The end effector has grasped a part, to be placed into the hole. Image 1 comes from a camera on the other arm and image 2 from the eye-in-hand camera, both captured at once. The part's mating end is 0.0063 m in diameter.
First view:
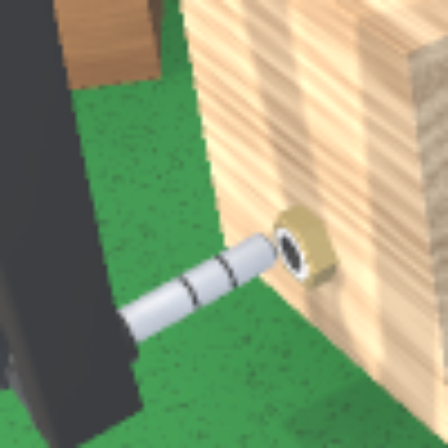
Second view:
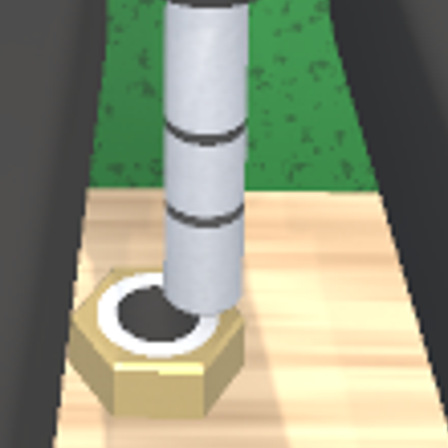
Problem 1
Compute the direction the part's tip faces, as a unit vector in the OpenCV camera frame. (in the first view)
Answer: [0.76, -0.43, 0.49]
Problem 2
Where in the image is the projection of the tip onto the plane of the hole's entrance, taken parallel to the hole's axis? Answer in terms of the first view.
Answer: (279, 242)
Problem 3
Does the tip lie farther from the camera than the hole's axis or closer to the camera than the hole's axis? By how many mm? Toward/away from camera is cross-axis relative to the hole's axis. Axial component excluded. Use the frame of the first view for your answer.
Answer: farther, 2.5 mm
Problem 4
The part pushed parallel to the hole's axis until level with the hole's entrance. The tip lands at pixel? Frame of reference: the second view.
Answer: (202, 318)
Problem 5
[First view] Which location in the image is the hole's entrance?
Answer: (291, 253)
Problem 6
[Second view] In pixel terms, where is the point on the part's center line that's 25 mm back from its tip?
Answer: (207, 27)
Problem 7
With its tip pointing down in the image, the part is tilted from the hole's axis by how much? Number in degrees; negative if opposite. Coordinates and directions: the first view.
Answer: -3
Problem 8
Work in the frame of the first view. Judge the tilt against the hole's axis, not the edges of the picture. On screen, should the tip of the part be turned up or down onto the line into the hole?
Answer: down
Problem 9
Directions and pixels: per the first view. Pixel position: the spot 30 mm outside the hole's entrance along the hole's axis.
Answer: (138, 329)
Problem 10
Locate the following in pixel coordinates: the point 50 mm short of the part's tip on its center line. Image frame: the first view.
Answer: (18, 388)
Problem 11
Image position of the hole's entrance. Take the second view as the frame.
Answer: (157, 314)
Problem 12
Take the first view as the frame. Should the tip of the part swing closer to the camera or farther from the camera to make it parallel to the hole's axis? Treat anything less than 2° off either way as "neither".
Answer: neither
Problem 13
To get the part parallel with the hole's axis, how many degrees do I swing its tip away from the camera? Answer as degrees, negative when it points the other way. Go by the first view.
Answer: +1
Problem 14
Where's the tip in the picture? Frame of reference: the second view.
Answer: (203, 298)
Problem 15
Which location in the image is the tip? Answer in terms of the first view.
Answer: (270, 247)
